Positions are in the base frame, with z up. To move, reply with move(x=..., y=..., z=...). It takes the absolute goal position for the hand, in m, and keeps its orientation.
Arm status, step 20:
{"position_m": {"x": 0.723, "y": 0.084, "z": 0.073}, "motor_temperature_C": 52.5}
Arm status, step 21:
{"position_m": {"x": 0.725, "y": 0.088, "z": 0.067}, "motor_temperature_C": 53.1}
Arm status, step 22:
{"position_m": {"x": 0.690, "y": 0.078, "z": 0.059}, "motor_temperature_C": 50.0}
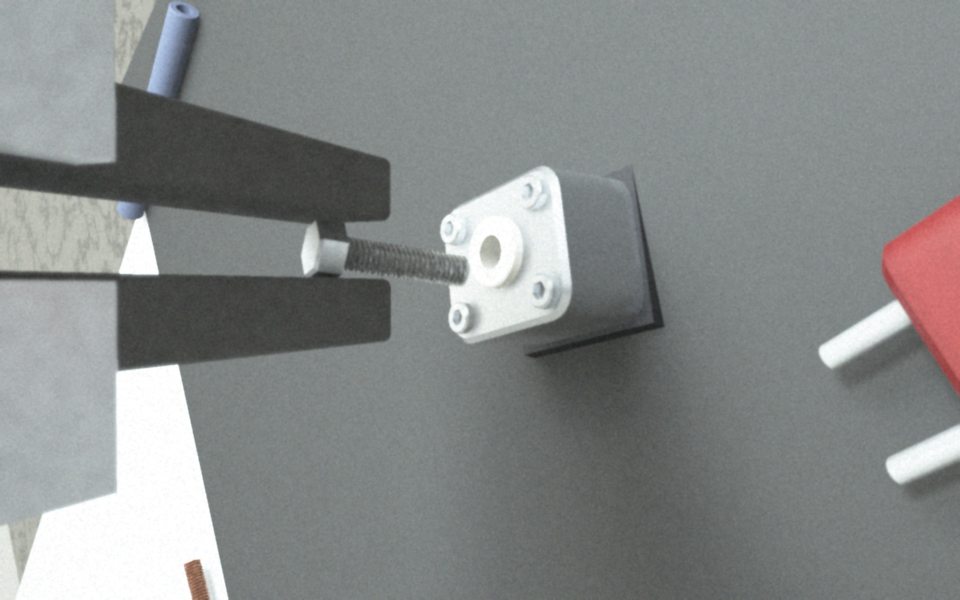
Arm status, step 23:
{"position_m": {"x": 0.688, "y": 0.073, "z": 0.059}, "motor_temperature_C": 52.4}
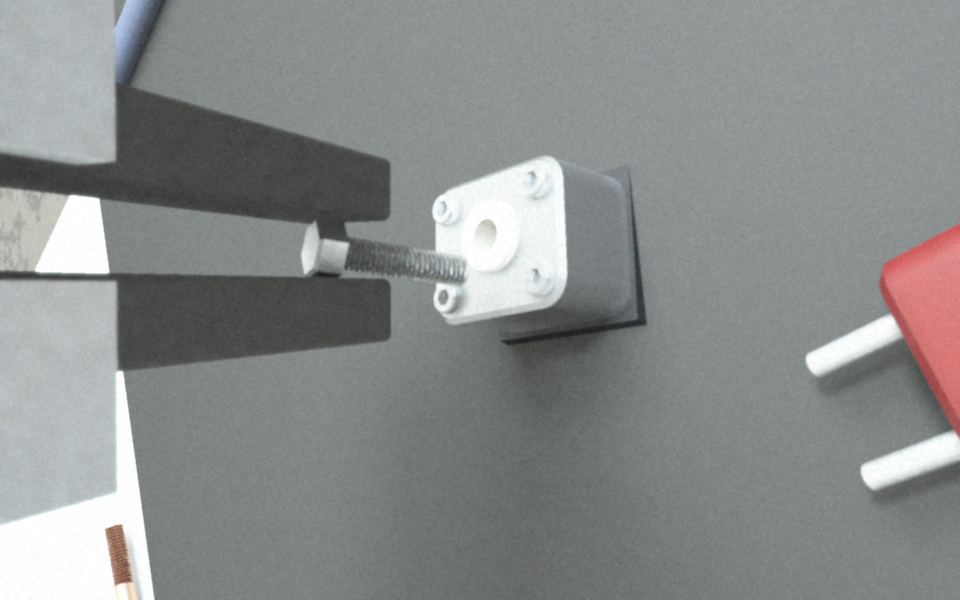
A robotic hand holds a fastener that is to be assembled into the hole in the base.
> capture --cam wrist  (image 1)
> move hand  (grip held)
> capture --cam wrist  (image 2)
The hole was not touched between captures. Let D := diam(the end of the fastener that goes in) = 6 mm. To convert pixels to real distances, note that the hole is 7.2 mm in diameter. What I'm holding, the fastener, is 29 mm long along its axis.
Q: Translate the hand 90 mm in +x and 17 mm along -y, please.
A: move(x=0.778, y=0.056, z=0.059)
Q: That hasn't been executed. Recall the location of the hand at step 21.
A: {"x": 0.725, "y": 0.088, "z": 0.067}
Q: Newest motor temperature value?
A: 52.4 C
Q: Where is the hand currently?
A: {"x": 0.688, "y": 0.073, "z": 0.059}
